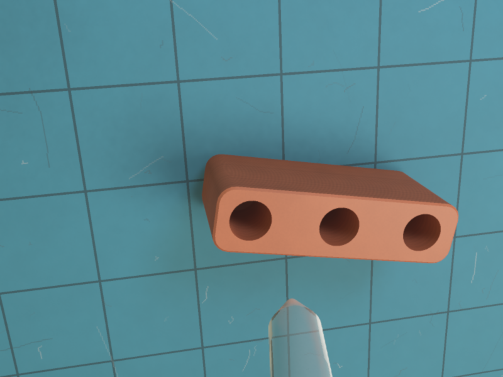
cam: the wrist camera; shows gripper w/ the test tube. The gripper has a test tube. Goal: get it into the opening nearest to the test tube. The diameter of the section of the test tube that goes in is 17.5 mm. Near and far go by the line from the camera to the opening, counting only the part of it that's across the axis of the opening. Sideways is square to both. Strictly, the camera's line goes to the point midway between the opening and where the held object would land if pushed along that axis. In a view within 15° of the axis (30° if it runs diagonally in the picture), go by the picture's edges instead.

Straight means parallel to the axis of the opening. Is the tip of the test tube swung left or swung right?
It's swung right.
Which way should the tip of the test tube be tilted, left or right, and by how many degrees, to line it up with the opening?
Left, 9.3 degrees
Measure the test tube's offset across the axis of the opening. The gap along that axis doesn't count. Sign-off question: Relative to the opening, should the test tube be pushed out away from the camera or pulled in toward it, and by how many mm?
In toward the camera, 2.1 mm
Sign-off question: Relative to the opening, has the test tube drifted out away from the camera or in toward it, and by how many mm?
Out away from the camera, 2.1 mm
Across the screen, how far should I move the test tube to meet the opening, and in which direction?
1.0 mm to the left
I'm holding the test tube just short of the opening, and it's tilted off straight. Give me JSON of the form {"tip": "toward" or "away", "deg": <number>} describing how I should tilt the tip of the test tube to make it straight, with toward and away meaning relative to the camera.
{"tip": "toward", "deg": 4.7}
